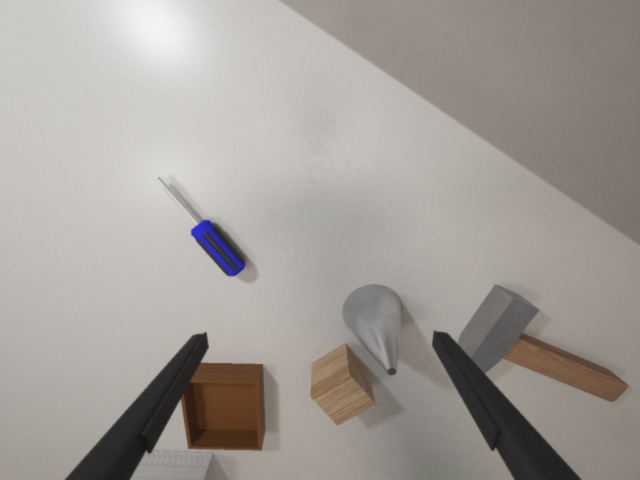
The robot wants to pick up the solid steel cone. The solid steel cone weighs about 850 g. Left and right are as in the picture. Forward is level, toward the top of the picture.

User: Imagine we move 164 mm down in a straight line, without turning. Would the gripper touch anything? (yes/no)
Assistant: no
